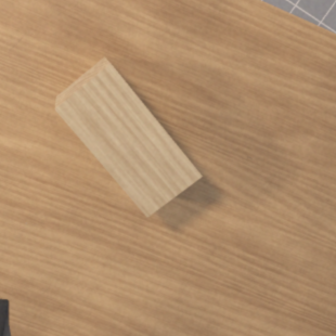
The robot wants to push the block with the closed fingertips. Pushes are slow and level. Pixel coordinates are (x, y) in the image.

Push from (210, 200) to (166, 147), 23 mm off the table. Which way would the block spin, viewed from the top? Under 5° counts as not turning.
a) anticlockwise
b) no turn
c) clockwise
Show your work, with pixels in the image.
In the image, it goes mostly up.
The center of mass is at (125, 134).
The push's line passes right of the center of mass.
Pushing up, right of the center of mass, turns it counterclockwise.
Answer: a
